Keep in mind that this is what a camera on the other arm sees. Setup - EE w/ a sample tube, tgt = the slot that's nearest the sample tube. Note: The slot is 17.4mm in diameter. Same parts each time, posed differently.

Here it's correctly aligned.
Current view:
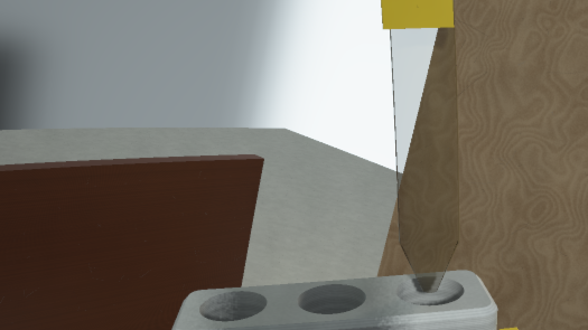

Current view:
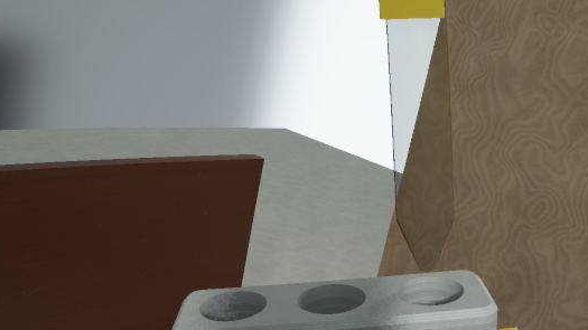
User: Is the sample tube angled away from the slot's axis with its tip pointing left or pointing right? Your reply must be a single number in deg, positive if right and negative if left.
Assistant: 1
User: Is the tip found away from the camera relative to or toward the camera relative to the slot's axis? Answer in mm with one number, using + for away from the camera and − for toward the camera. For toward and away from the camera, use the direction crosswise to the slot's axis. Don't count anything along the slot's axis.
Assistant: 6
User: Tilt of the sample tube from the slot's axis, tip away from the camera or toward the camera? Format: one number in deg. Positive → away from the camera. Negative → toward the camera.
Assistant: -6
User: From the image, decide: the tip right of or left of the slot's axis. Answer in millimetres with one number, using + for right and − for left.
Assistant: -1
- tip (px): (426,269)

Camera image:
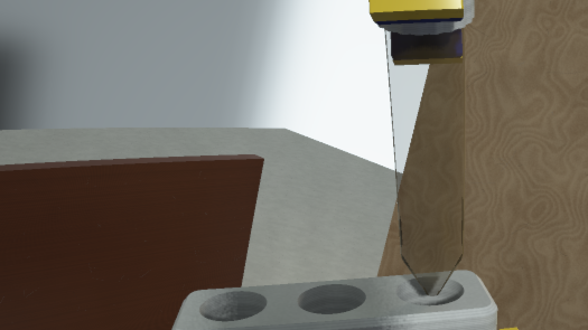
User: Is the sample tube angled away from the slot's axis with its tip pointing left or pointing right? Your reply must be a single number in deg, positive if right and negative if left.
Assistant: 0
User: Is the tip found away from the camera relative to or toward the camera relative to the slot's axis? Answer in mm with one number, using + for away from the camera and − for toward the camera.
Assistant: -2
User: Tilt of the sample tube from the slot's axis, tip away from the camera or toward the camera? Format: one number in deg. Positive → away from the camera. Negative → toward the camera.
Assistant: 21
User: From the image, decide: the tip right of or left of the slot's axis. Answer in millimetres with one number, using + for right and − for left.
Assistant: 1
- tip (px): (432,291)

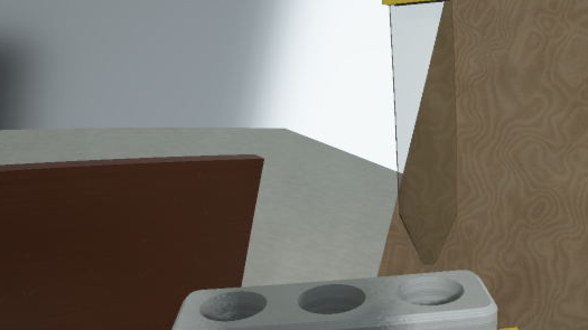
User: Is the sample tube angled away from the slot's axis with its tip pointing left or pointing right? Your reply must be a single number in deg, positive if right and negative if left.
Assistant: 0
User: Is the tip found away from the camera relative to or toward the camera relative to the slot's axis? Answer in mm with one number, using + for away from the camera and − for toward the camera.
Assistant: 5
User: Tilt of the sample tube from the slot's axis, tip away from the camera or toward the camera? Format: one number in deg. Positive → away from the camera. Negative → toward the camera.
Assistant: 0
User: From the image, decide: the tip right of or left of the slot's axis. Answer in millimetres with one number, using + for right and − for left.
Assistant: 0
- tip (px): (429,262)

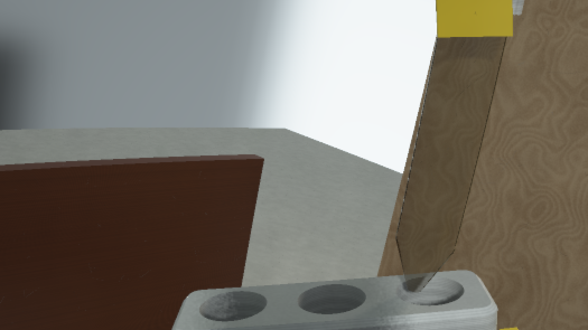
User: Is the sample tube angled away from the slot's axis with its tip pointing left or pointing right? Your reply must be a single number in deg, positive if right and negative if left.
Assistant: -13
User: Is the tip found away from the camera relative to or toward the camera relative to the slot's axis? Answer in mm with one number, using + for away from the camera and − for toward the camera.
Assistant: 0
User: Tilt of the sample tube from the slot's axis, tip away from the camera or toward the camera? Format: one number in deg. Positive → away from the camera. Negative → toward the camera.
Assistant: 7
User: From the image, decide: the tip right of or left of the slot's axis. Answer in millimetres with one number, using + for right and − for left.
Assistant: -4
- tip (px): (414,288)

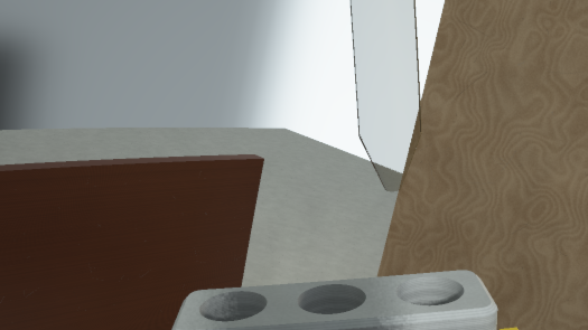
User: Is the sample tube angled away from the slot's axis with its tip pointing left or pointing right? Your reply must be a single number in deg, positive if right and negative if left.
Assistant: 0
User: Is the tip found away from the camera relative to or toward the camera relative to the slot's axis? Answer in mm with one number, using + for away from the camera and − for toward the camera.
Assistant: 1
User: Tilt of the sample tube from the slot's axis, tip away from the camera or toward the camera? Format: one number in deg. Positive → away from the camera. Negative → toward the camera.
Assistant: -1
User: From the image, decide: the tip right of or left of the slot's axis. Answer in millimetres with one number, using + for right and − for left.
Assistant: -8
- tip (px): (393,189)
